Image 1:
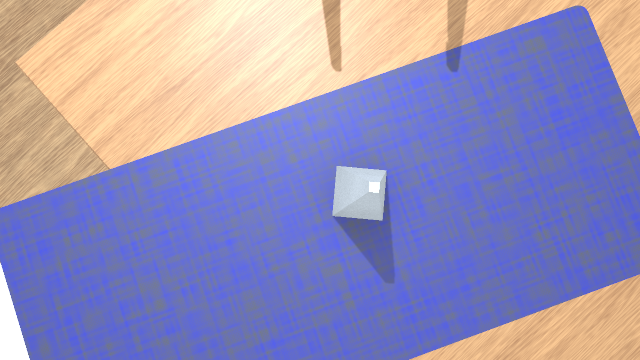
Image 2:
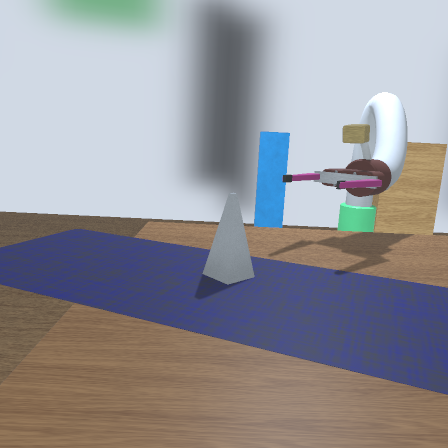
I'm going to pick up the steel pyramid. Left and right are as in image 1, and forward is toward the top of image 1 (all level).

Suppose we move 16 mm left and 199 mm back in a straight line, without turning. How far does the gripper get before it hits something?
All the way
